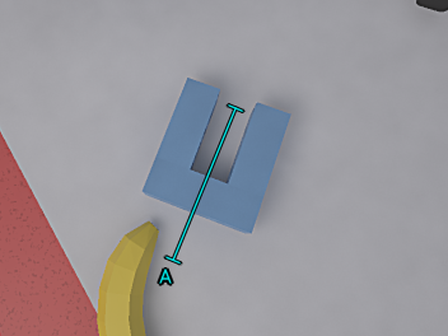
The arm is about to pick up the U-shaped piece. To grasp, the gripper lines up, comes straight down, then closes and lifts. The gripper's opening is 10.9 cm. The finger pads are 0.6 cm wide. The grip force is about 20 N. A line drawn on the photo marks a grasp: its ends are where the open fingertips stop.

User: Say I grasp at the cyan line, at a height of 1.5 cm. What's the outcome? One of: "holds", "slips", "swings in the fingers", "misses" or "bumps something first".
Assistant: holds
